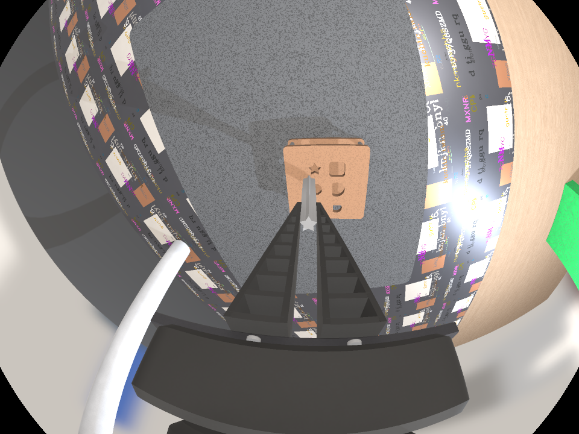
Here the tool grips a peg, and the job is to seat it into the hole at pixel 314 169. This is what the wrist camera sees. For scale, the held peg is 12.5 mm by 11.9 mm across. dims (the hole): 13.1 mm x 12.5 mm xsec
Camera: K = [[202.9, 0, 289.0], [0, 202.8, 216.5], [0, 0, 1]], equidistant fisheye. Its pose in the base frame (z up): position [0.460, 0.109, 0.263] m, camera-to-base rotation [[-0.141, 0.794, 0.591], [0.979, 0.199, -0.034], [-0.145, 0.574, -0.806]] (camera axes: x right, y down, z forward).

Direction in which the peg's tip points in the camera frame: [0.09, -0.51, 0.85]
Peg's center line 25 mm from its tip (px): [308, 189]
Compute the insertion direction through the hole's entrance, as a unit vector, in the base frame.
[0.00, 0.00, -1.00]
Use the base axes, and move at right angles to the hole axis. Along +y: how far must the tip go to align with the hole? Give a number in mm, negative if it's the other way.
3.4
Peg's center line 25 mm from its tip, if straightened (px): [307, 191]
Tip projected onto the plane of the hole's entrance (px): [309, 179]
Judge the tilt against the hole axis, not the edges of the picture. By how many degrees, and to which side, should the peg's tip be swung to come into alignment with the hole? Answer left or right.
3 degrees, right
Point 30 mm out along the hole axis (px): [313, 181]
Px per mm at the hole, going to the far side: 0.9
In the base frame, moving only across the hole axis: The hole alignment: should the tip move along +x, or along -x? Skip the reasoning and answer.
-x
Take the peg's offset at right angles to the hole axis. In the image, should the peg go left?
No
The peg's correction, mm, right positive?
4.4 mm
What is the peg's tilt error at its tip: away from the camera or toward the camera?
The tip is off by 5° away from the camera.
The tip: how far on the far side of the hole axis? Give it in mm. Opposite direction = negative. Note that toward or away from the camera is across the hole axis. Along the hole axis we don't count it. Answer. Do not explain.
11.9
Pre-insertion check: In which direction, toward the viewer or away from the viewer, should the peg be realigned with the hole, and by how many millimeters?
Toward the viewer, 11.9 mm
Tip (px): [309, 180]
